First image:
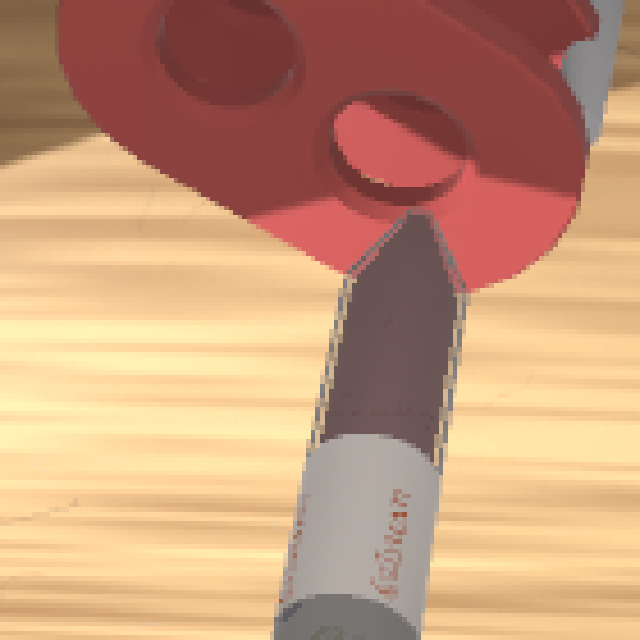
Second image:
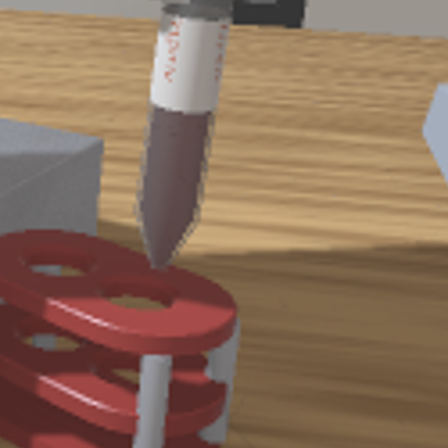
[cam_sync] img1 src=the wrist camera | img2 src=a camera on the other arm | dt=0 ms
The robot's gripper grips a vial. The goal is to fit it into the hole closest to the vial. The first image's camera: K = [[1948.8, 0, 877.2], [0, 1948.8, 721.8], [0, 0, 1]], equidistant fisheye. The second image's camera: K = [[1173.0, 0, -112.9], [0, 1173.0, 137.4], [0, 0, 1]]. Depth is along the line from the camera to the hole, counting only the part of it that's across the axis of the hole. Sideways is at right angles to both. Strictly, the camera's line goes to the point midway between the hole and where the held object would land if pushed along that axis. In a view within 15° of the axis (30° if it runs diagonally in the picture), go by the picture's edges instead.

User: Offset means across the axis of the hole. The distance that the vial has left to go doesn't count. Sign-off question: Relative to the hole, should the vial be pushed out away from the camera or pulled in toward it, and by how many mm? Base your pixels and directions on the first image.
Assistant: In toward the camera, 1.2 mm
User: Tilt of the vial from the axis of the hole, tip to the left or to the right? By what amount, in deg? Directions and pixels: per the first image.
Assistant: 3 degrees left
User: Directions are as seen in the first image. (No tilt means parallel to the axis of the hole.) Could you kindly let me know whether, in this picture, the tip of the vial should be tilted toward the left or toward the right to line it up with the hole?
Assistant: The tip should be tilted toward the right.
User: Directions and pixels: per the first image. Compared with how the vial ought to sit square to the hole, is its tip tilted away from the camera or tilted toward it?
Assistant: Toward it
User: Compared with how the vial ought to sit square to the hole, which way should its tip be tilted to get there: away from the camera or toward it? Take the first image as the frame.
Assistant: Away from the camera
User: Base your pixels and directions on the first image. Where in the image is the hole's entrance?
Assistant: [395, 158]
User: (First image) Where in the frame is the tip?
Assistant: [419, 218]
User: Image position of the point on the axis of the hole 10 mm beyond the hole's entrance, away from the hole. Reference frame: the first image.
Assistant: [375, 224]
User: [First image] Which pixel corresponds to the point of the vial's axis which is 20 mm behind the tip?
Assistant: [390, 374]
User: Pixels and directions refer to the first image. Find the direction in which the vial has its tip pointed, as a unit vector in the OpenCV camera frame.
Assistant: [-0.03, -0.83, 0.55]
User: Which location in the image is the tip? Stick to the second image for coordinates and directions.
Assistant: [158, 267]
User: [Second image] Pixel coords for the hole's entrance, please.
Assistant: [137, 291]
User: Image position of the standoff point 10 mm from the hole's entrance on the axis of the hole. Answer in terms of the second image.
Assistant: [142, 241]
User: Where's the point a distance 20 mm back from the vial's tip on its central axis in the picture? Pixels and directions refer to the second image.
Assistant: [173, 165]
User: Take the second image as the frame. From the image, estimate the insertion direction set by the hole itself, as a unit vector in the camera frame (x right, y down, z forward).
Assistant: [-0.03, 0.96, 0.29]
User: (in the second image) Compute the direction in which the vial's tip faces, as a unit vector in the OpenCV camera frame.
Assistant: [-0.05, 0.93, 0.35]
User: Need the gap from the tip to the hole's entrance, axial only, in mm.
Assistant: 6.2
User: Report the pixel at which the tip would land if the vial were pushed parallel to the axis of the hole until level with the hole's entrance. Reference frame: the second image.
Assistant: [155, 298]
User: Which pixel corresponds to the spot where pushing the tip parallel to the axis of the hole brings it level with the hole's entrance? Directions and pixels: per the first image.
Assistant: [430, 177]
